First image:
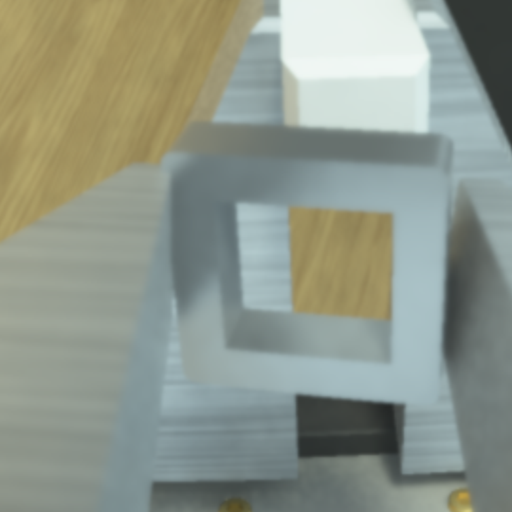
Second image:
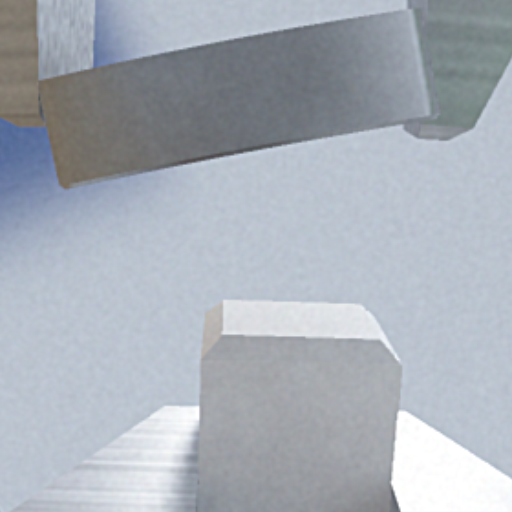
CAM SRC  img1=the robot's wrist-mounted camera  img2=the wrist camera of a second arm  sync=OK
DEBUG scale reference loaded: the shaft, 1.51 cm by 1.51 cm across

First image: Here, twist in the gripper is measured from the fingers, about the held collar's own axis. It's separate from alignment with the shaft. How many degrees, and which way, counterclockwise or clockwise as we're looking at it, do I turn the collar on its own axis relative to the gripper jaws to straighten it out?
6 degrees clockwise
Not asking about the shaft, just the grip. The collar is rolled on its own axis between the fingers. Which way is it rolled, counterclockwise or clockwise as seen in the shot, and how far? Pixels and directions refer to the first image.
Counterclockwise, 6°
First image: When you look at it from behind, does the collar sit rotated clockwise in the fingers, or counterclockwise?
counterclockwise
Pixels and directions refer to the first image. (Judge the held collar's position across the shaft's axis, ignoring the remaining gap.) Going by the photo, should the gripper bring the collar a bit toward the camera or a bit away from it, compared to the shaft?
A bit toward the camera, 4.6 mm.
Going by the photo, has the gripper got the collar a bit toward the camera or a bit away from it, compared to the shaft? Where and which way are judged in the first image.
A bit away from the camera, 4.6 mm.
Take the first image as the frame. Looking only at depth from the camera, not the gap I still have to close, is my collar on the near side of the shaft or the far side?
It's on the far side.
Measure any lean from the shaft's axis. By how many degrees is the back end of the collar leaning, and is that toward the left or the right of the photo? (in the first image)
13°, toward the left.
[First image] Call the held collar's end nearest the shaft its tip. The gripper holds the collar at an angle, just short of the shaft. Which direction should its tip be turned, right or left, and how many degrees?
Left, 13 degrees
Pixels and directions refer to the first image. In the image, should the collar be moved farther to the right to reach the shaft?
Yes
